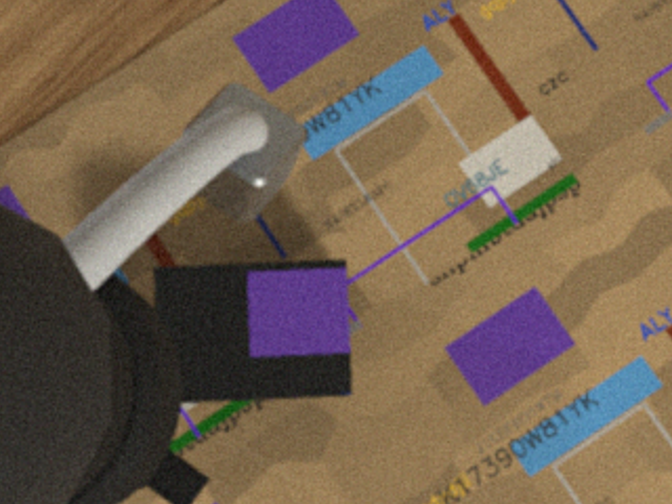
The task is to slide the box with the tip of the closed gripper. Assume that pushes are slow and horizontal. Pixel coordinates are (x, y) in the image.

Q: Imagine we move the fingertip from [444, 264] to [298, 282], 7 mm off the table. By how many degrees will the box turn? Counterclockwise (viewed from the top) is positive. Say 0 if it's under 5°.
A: 21
